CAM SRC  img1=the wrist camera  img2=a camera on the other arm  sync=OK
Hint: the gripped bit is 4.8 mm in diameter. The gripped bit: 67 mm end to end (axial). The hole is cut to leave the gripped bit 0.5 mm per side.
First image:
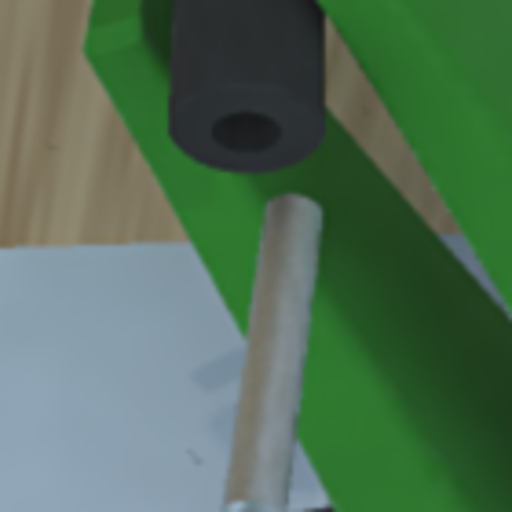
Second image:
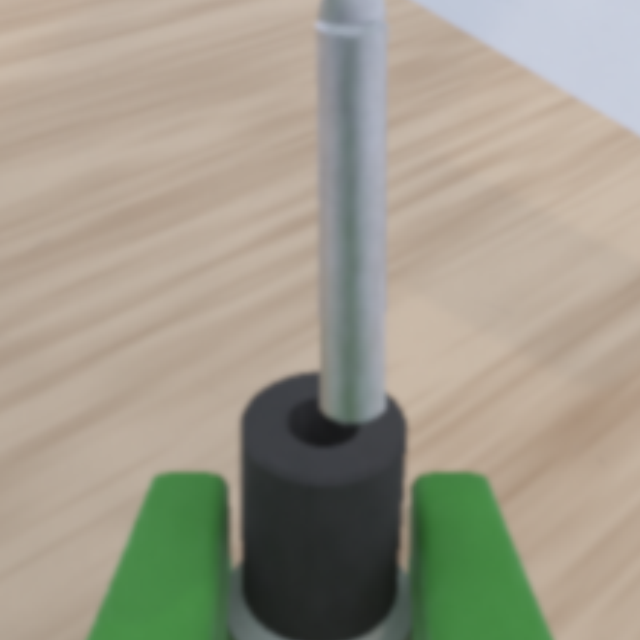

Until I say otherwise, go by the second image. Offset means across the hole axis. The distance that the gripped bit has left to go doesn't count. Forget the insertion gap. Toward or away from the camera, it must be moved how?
Away from the camera
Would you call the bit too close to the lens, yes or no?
Yes
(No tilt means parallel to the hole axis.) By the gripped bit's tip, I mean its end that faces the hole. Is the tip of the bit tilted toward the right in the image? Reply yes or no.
yes
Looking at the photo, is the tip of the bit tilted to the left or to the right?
To the right.
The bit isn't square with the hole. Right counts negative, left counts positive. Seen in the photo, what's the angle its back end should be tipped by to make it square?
-2°
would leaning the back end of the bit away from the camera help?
no
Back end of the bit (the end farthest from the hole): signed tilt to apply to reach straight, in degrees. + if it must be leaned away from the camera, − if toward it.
-9°
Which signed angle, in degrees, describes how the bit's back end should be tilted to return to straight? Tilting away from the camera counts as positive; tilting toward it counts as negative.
-9°
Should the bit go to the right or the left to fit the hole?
It should go to the left.
